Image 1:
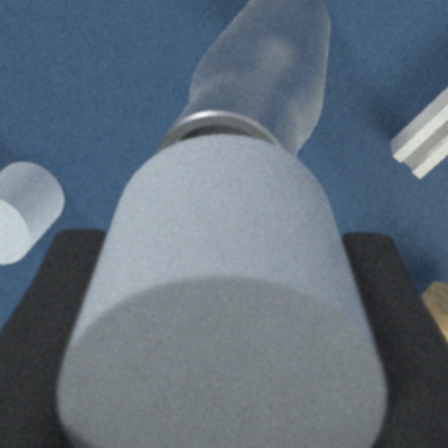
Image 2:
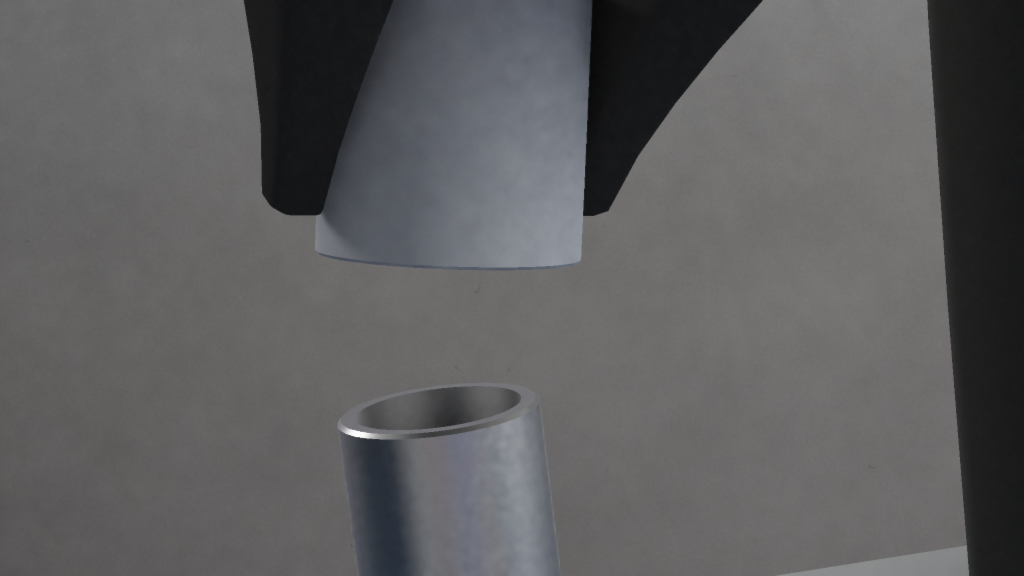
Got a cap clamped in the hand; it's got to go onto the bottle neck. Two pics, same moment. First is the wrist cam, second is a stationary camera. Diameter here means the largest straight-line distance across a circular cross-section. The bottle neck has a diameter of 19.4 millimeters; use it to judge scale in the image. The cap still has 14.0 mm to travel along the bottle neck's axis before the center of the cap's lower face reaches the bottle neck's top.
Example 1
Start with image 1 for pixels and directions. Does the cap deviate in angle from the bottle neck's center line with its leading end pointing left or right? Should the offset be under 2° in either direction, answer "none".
left

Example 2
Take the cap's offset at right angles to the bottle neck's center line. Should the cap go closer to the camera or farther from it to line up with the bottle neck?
Farther

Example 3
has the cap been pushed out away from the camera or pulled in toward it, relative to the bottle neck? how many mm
pulled in toward the camera, 1 mm

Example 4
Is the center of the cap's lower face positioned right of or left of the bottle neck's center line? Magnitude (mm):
right, 3 mm
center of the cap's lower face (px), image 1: (224, 233)
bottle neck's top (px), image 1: (221, 178)
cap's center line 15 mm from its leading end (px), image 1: (222, 320)
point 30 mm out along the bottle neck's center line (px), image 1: (160, 320)
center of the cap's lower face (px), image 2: (448, 256)
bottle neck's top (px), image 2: (438, 407)
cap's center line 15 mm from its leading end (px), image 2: (454, 97)
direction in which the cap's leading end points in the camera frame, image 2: [-0.04, 0.99, 0.10]
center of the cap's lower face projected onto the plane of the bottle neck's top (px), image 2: (466, 400)
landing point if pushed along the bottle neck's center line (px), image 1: (242, 180)

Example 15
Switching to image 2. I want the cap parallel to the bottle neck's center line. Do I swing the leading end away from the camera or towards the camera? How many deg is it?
away, 4°

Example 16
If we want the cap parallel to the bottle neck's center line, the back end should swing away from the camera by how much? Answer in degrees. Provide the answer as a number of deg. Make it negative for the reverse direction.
-4
